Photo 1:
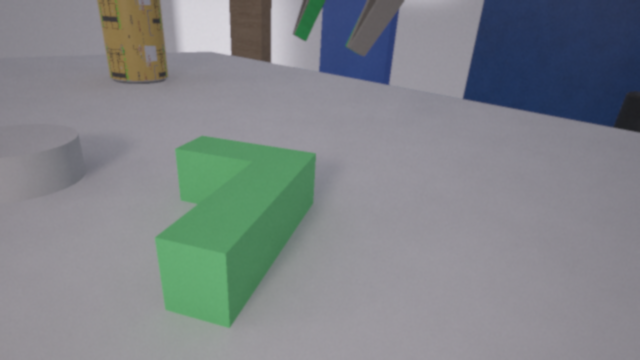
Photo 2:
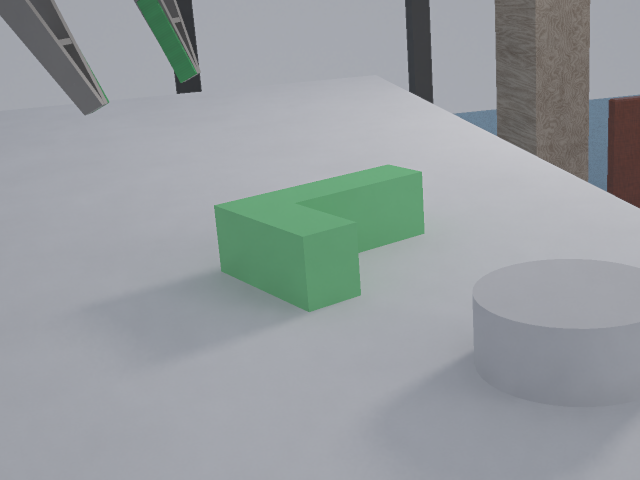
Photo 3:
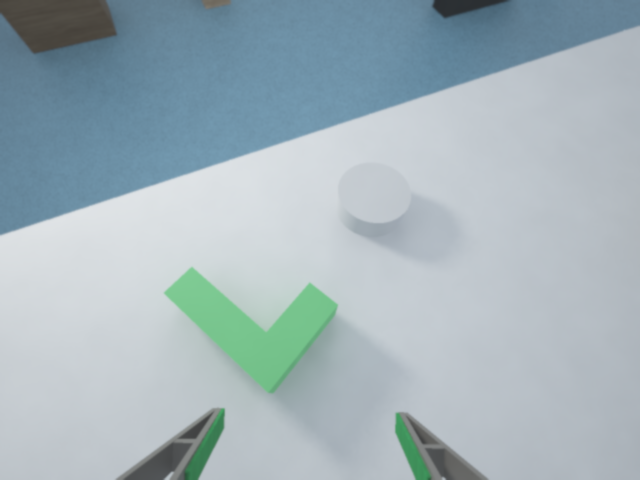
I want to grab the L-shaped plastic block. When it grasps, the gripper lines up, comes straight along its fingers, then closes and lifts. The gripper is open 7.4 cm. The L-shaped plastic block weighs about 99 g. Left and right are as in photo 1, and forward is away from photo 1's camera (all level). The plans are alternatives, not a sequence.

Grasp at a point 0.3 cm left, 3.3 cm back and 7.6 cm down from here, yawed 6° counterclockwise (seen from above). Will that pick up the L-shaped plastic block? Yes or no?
No

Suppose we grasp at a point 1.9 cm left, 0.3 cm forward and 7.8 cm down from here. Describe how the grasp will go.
A finger hits the L-shaped plastic block on the way in.

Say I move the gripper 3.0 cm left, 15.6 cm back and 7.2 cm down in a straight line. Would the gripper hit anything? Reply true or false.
true

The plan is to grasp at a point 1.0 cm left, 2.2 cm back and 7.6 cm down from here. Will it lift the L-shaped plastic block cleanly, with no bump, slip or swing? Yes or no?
No

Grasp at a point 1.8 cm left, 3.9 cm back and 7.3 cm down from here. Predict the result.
It slips out as the fingers close.

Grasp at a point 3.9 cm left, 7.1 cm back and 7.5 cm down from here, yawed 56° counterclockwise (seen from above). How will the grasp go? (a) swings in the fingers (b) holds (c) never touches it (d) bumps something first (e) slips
b

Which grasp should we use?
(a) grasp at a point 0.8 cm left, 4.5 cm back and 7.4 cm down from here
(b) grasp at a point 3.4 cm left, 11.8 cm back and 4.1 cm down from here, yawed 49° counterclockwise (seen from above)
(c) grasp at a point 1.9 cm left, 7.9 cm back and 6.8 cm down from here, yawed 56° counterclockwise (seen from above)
(c)

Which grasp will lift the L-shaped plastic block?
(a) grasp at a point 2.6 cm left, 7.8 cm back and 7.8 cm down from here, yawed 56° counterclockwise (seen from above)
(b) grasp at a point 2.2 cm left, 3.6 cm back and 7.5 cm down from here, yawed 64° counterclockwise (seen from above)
(a)

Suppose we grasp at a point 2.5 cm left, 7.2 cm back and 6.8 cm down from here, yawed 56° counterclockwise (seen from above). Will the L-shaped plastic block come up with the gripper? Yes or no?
Yes
